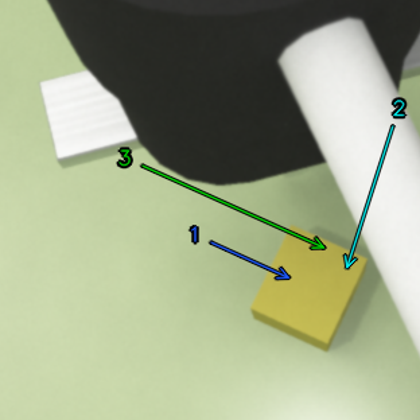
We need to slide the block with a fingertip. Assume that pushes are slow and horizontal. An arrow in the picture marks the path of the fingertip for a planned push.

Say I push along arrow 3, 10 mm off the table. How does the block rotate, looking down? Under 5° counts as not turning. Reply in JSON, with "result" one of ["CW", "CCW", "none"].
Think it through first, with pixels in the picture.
The push goes from (142, 165) to (323, 247).
In the picture, it goes mostly right.
The center of mass is at (309, 289).
The push's line passes above the center of mass.
Pushing right, above the center of mass, turns it clockwise.
Answer: {"result": "CW"}
